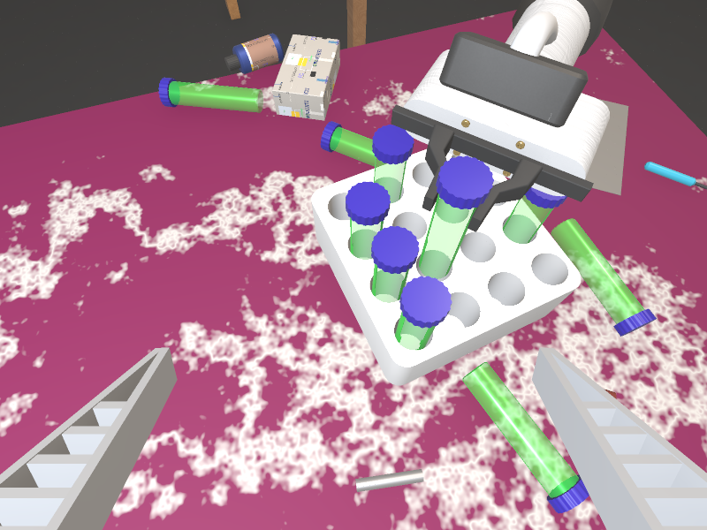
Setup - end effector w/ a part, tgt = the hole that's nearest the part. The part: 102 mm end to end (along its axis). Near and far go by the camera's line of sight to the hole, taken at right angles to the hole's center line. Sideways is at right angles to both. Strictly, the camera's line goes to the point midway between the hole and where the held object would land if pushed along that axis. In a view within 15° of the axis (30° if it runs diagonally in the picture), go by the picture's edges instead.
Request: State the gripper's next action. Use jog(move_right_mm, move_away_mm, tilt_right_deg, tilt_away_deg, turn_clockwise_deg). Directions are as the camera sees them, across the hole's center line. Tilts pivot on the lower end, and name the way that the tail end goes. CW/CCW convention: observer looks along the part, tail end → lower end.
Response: jog(0.0, 0.0, 0, 0, 0)
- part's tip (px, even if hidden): (434, 265)
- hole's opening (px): (434, 265)
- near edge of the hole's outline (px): (428, 280)
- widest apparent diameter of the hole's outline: 37 px
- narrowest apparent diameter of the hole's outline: 32 px
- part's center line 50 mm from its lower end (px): (447, 229)
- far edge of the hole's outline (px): (439, 251)
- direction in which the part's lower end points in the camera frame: [0.00, 0.45, 0.89]
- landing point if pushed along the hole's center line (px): (434, 265)
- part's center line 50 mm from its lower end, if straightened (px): (447, 229)
